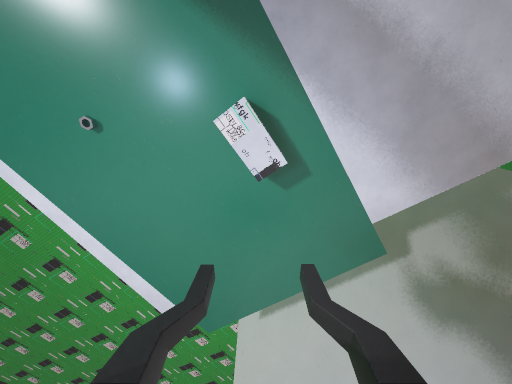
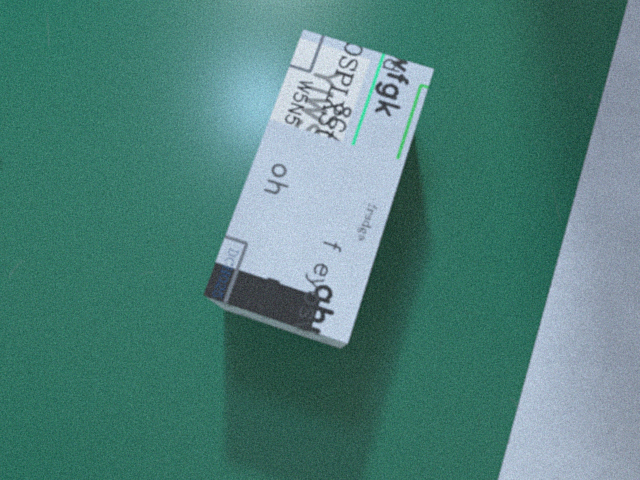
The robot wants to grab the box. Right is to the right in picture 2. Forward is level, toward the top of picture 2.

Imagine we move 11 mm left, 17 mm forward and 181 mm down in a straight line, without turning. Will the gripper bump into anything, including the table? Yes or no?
Yes
